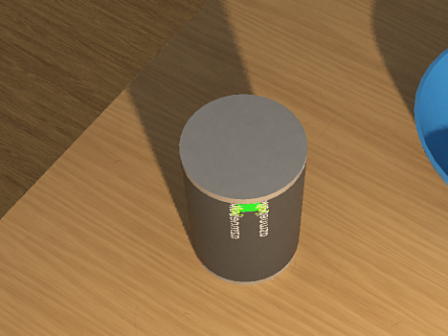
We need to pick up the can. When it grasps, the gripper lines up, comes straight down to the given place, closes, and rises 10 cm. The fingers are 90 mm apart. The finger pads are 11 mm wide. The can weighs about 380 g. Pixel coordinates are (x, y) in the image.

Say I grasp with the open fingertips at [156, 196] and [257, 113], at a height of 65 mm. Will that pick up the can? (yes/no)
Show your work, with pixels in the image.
Way in: clear.
The fingers overlap it by 45 mm from their tips.
They meet a corner or a slope.
That's too steep for friction to hold.
Answer: no
